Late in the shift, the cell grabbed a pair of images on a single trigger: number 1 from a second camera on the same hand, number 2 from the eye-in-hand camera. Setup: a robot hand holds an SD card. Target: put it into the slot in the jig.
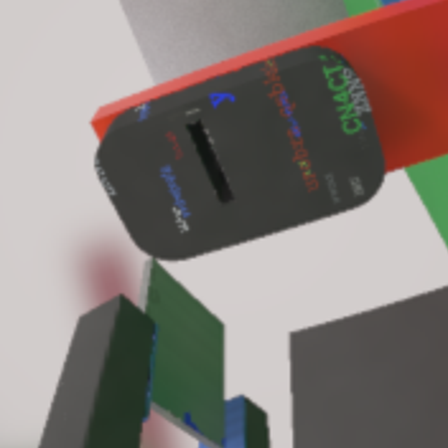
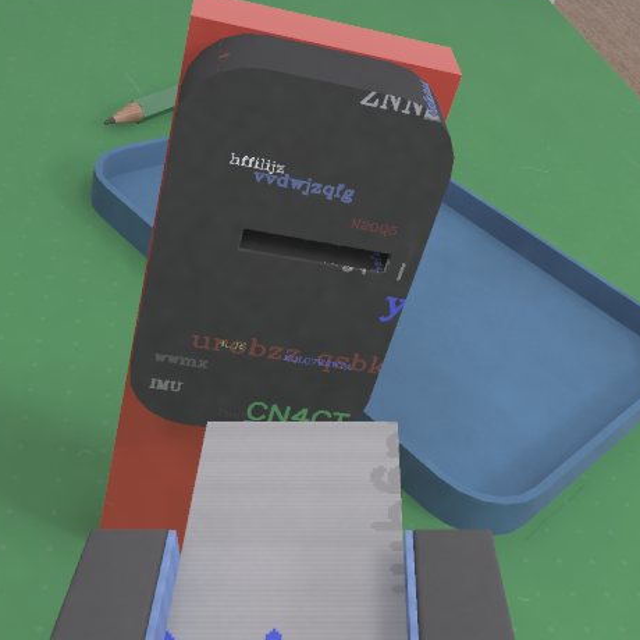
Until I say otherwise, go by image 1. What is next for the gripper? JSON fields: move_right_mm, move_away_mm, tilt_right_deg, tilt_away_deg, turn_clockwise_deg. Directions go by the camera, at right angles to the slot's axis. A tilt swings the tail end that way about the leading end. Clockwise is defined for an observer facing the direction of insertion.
{"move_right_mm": 2.0, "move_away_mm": -6.7, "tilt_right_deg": -3, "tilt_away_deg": -4, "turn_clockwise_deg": 15}
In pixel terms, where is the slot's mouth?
(211, 164)
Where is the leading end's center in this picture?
(186, 293)
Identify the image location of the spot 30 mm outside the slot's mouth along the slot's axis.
(204, 224)
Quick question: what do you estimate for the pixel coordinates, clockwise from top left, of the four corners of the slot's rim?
(186, 125), (200, 120), (235, 200), (221, 204)
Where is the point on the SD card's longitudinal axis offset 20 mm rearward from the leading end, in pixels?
(181, 369)
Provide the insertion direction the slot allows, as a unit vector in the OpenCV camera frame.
[0.04, -0.46, 0.89]
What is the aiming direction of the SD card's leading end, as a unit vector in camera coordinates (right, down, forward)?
[0.00, -0.53, 0.85]
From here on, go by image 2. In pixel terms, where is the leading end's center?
(302, 426)
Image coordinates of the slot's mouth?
(315, 252)
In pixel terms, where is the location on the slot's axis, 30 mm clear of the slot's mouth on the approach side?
(324, 369)
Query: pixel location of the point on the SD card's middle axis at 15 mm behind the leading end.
(295, 521)
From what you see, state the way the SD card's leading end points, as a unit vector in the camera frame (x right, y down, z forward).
[0.00, -0.53, 0.85]
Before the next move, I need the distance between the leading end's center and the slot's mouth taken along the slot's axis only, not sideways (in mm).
47.1
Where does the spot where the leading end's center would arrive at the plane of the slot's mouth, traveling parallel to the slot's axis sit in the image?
(293, 224)
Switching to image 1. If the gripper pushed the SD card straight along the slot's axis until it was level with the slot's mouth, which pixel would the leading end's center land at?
(201, 184)
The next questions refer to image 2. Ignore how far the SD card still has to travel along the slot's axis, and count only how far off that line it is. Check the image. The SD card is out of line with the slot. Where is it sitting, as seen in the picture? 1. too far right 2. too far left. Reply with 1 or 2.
2
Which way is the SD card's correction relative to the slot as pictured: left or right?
Right
